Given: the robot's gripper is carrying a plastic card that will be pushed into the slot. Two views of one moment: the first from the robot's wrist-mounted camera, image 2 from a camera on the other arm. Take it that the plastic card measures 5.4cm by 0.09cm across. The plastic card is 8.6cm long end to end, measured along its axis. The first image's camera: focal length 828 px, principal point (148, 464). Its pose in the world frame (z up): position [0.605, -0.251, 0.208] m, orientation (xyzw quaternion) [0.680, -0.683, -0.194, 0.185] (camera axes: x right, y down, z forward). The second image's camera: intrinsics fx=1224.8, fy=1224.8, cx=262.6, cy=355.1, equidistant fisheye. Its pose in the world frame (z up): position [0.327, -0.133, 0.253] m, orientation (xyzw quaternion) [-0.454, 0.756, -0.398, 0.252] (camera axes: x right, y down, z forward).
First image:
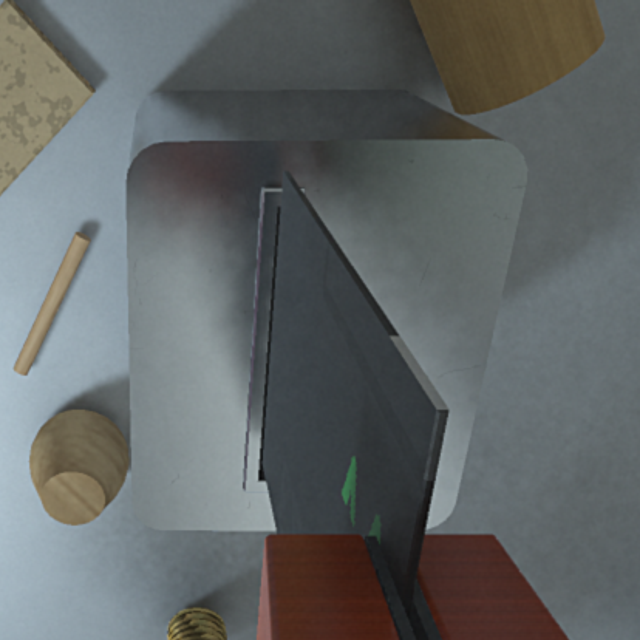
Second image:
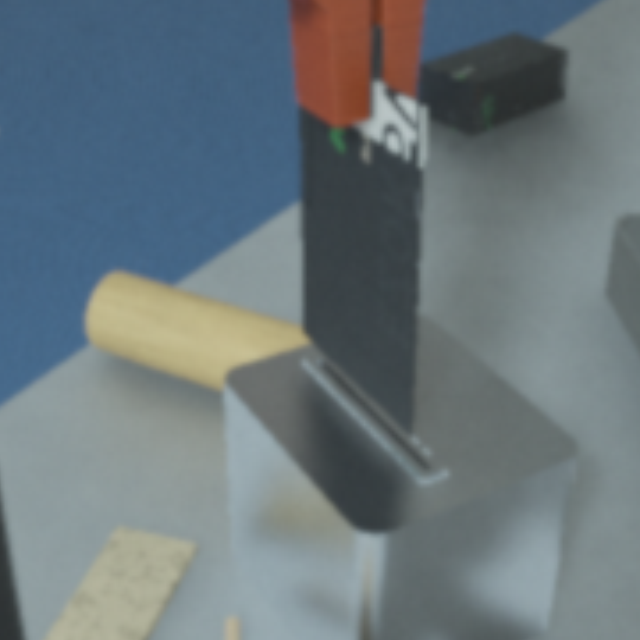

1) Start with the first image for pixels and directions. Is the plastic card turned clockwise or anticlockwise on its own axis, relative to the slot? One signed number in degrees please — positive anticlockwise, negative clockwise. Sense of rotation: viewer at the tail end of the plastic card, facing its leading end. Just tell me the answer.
0
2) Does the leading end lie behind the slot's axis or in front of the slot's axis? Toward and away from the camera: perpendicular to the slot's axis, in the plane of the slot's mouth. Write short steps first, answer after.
The first image: leading end at (274, 330), slot at (271, 356)
The second image: leading end at (354, 382), slot at (370, 411)
Let g be the gap along the axis, d the offset away from the first image's camera, and s the offset to the right in the first image
s ≈ 1.7 mm
In the first image it looks -4.3 mm out along the axis: 0.42 g + 0.91 d - 0.01 s = -4.3
In the second image it looks 7.3 mm out along the axis: 0.81 g - 0.36 d + 0.47 s = 7.3
Solving: g = 4.9 mm, d = -7.0 mm
So: In front
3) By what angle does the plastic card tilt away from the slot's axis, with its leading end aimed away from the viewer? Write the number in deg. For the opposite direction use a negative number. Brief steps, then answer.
Leading end at (274, 330)
50 mm back along its center line: (321, 476)
If it were straight, that would be at (322, 481)
The difference has a component of 5.5 px toward the viewer
At about 6.7 px/mm, that's 5.5 / 6.7 = 0.8 mm
Its tail end leans asin(0.8 / 50) = 1° that way, so its leading end points away from the viewer
So: 1
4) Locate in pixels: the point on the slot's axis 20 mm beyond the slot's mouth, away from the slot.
(286, 405)
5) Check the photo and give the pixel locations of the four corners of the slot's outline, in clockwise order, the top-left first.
(277, 208), (288, 208), (267, 479), (257, 479)
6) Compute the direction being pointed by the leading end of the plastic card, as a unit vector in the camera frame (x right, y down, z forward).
[0.01, -0.50, 0.86]
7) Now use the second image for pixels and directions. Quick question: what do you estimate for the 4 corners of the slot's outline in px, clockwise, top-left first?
(316, 361), (322, 359), (431, 467), (425, 469)
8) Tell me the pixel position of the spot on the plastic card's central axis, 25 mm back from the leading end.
(355, 299)
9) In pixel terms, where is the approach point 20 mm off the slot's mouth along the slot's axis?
(373, 346)
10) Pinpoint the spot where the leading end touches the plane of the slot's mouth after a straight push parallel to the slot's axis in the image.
(354, 397)
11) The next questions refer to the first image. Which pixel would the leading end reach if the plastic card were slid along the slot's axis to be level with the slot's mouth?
(270, 320)
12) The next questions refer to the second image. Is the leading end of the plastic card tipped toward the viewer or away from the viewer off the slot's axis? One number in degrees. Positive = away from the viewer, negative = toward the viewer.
-1
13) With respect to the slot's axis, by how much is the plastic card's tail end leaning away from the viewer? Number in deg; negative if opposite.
1
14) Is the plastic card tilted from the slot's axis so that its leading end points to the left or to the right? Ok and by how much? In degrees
1 degree right
